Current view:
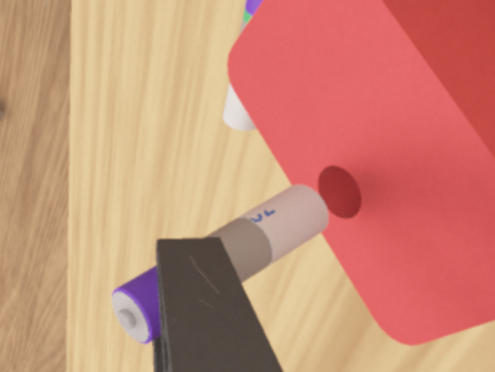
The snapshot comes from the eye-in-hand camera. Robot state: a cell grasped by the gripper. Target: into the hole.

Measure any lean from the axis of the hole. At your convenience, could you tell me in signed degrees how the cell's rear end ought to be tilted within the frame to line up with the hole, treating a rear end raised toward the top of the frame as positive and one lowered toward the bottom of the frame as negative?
+6°
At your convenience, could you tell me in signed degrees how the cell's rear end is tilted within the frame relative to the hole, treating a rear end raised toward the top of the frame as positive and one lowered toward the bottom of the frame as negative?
-6°
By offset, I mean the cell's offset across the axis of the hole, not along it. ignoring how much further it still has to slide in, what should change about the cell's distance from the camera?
make it farther
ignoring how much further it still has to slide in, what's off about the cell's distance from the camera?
it's too close
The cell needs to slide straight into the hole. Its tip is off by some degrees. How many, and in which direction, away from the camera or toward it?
4 degrees, away from the camera.
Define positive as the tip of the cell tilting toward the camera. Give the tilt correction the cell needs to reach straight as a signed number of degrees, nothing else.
4
